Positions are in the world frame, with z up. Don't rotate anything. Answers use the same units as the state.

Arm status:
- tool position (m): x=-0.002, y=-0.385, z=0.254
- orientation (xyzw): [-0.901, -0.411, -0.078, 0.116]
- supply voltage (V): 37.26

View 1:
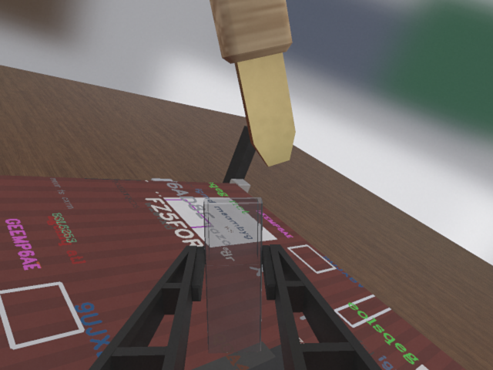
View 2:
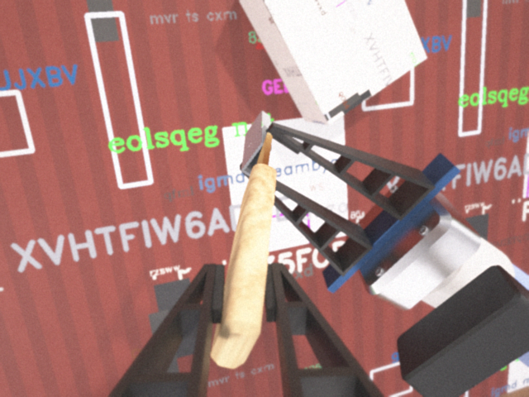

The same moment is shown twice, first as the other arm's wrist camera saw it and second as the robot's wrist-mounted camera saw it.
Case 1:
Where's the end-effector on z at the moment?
0.254 m

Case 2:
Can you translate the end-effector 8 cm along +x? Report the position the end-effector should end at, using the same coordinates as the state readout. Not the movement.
x=0.078, y=-0.385, z=0.254
